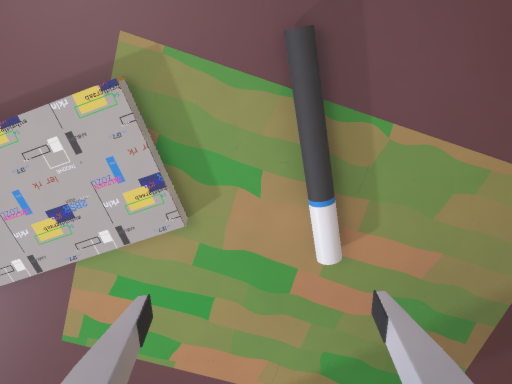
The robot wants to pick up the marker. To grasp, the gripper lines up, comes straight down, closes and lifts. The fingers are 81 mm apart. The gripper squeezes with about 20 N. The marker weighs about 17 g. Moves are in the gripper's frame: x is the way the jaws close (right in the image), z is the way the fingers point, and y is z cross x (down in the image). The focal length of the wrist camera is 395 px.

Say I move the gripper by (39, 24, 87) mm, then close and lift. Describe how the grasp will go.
The fingers miss it, and close on air.

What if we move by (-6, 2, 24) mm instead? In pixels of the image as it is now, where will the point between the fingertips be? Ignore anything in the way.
(247, 273)

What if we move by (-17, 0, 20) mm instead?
(219, 274)

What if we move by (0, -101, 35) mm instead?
(255, 8)

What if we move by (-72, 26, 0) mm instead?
(80, 361)

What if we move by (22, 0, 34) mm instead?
(310, 255)

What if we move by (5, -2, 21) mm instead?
(273, 267)

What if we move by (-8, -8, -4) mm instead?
(238, 290)
